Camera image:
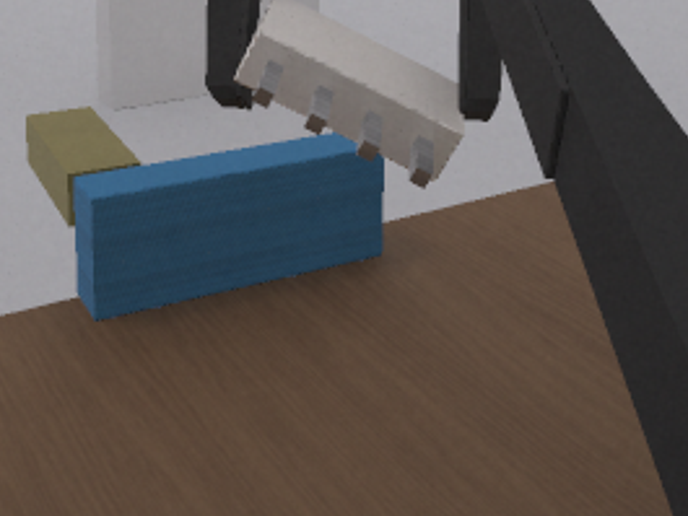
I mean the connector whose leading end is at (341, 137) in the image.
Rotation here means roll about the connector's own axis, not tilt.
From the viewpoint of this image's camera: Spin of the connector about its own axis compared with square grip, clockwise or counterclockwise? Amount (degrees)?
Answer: Clockwise, 26°
